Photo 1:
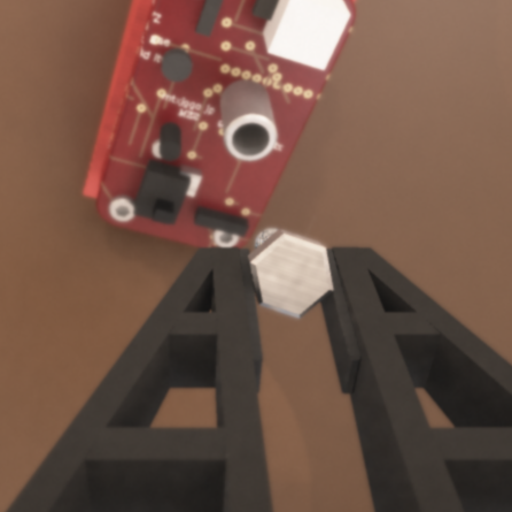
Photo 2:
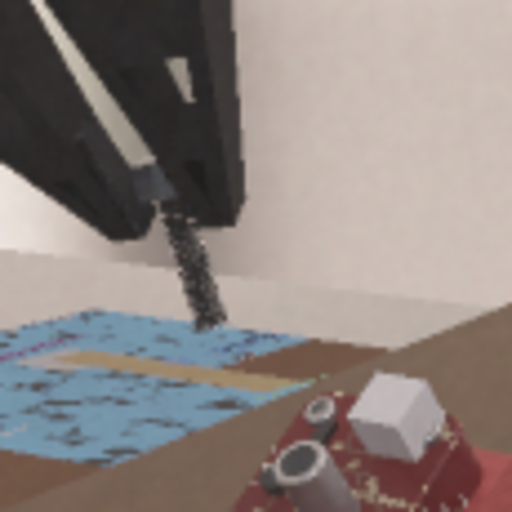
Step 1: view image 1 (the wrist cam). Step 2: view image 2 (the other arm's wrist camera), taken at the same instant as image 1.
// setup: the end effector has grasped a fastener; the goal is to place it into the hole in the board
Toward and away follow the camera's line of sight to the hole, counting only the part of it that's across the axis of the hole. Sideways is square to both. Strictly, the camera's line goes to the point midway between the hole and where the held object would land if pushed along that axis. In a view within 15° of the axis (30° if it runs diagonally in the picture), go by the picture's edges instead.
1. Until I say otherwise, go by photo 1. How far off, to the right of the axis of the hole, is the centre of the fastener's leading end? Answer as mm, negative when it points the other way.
0.6
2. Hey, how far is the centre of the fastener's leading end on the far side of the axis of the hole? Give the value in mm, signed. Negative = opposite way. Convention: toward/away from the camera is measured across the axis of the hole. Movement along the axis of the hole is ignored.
0.1
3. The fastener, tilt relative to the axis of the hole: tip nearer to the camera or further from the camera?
further
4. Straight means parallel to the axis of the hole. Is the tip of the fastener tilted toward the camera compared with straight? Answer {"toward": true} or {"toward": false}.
{"toward": false}
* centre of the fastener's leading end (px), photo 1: (272, 246)
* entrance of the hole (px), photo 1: (250, 139)
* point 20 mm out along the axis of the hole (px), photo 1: (262, 210)
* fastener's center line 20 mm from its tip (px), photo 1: (289, 272)
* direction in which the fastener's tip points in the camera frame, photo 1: [0.04, -0.11, 0.99]
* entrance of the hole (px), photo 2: (298, 461)
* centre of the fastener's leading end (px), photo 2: (212, 325)
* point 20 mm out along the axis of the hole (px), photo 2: (236, 368)
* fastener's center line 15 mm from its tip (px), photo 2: (178, 215)
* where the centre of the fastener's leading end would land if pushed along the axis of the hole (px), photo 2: (301, 460)
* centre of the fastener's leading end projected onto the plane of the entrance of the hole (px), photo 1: (254, 139)
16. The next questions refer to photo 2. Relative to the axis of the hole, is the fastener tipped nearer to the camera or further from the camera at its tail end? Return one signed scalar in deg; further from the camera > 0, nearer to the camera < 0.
25.8
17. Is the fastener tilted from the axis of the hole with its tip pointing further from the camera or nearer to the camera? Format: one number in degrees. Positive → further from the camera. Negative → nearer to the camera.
-25.8
